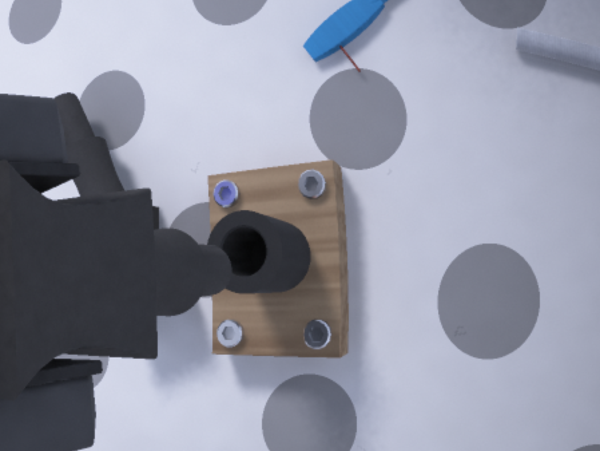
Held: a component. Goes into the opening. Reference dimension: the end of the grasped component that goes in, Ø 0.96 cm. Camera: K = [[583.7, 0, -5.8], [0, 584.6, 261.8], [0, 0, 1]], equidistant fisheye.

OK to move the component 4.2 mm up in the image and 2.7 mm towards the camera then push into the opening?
Not yet. Tilt the component's back end 2° up in the image and 2° away from the camera, pivoting on its tip. Then make that move, and push it straight in.
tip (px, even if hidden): (209, 270)
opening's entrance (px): (243, 251)
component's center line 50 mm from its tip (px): (49, 277)
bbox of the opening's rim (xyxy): [221, 227, 265, 276]
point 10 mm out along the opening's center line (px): (224, 249)
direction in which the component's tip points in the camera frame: [0.69, -0.01, 0.73]
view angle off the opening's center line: 21°
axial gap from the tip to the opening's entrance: 10.3 mm
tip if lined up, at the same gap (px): (223, 249)
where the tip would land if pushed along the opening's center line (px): (229, 271)
